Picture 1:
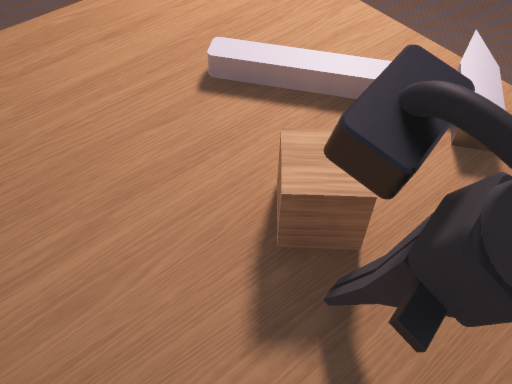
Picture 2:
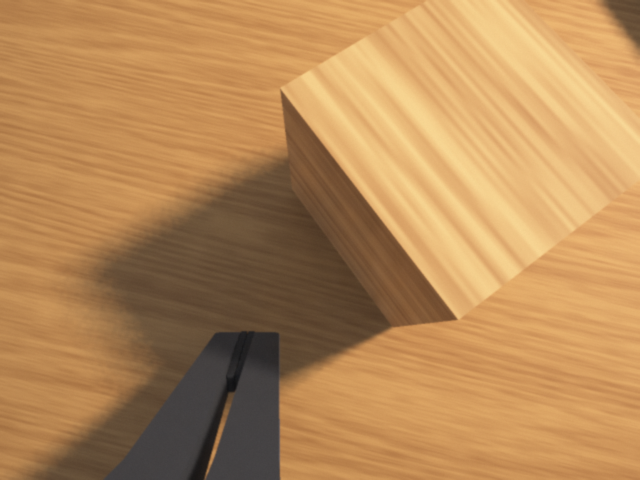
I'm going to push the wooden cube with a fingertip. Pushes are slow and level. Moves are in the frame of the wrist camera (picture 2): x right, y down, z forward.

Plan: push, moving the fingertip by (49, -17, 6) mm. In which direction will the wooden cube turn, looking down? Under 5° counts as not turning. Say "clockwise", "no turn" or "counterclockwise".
counterclockwise

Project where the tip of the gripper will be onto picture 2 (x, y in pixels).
(414, 275)

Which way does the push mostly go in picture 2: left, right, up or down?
right

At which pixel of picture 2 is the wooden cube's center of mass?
(432, 176)

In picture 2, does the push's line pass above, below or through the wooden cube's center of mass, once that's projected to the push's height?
Below it

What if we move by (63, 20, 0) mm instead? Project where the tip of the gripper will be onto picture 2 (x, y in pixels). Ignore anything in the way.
(470, 408)

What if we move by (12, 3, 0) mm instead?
(292, 349)
